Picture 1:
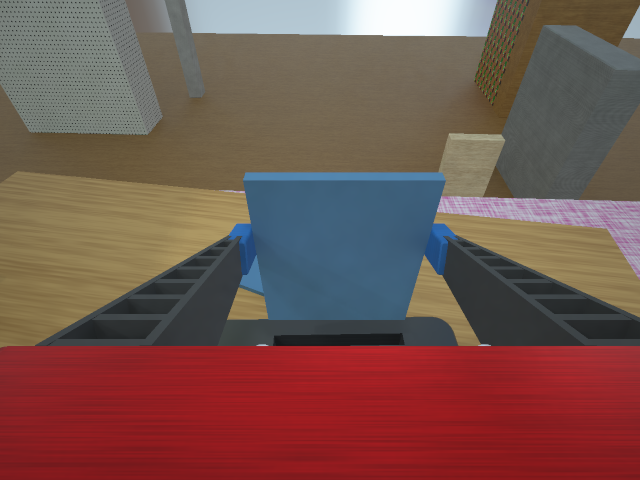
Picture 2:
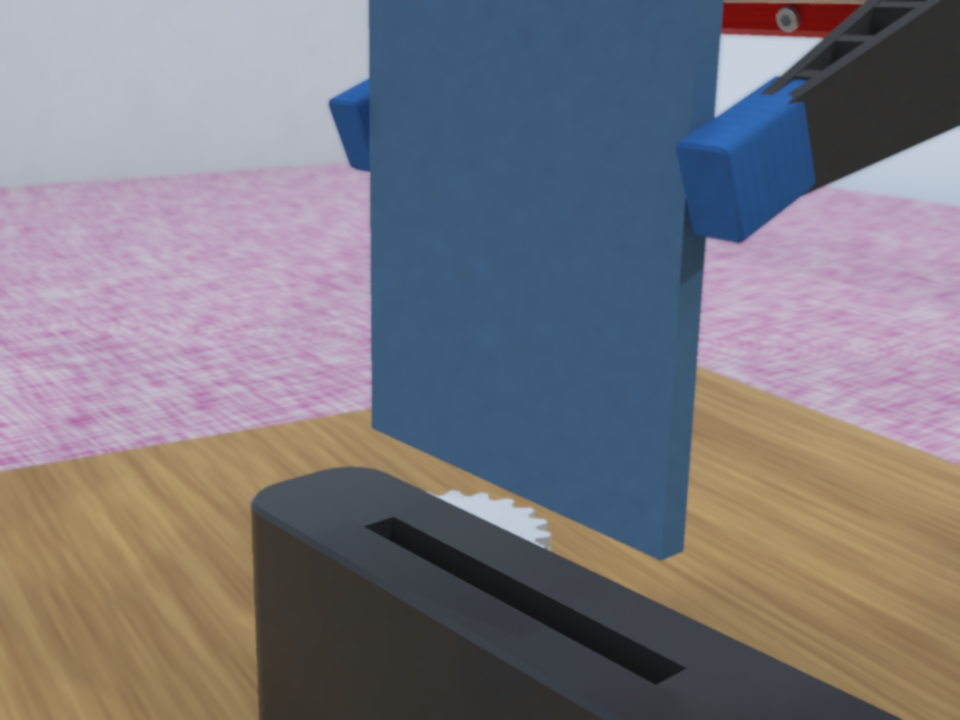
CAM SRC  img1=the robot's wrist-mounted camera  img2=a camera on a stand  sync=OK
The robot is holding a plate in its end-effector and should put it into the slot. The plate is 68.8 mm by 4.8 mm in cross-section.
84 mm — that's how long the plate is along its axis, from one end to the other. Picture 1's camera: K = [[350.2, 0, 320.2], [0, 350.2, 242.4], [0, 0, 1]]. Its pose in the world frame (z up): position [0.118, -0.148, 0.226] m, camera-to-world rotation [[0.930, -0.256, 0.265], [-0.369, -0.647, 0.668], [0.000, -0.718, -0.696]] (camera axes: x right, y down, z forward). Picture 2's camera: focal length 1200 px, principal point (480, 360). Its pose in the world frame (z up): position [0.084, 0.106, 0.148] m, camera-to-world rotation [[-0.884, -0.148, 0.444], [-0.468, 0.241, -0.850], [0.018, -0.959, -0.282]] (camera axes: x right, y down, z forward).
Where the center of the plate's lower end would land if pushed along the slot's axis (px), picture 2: (505, 596)
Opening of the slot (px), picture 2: (506, 589)
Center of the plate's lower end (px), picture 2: (508, 483)

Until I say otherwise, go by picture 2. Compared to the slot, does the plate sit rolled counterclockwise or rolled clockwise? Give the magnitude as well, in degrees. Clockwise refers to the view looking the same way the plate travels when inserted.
1° clockwise

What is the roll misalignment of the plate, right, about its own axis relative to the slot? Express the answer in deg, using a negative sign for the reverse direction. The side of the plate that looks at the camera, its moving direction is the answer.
-1
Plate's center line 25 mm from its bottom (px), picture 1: (338, 285)
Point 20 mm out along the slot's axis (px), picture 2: (509, 478)
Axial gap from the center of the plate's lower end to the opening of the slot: 20 mm
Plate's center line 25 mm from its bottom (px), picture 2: (512, 333)
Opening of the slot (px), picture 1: (338, 340)
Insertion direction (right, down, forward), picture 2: [-0.02, 0.96, 0.28]
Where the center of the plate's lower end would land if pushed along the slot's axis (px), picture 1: (335, 337)

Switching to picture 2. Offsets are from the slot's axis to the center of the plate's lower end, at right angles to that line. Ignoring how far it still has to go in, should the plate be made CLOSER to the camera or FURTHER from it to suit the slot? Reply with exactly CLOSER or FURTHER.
FURTHER
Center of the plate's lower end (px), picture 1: (336, 316)

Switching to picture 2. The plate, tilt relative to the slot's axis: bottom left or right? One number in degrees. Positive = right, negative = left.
0
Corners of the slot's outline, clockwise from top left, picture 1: (273, 335), (402, 333), (404, 344), (272, 347)
